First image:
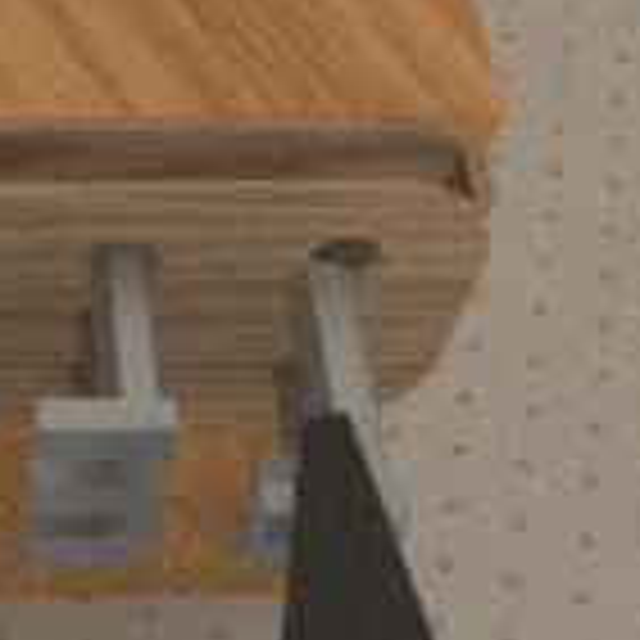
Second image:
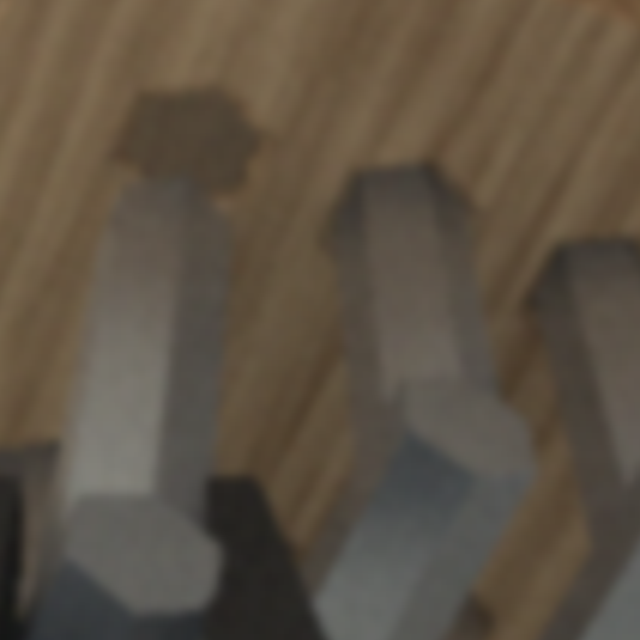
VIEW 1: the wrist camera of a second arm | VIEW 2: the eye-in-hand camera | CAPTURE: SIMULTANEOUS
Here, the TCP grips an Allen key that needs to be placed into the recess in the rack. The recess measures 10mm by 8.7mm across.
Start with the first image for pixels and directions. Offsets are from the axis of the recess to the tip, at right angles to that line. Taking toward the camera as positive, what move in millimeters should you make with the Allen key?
-1.4 mm
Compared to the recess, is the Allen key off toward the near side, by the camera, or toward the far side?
Toward the near side, 1.4 mm.
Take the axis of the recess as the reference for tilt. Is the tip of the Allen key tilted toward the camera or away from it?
away
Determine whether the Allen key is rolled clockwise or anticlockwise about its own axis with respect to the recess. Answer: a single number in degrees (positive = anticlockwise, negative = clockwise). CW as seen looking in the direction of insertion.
0
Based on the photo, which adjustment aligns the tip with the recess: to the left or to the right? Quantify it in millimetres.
4.1 mm right
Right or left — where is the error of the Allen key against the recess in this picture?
Left
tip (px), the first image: (317, 276)
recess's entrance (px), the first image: (345, 261)
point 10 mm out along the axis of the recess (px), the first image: (356, 320)
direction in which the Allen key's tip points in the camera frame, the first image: [-0.01, -0.80, 0.60]
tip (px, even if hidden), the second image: (167, 227)
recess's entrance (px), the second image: (193, 155)
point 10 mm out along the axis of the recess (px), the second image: (190, 235)
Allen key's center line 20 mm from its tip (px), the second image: (142, 404)
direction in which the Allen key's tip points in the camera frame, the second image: [0.04, -0.38, 0.92]
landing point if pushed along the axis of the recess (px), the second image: (168, 206)
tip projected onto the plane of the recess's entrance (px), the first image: (314, 261)
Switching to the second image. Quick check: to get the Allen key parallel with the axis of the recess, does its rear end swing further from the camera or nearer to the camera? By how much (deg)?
1° further
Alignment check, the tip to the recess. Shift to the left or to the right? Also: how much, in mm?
1.6 mm right
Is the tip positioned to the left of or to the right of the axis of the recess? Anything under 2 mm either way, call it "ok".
ok
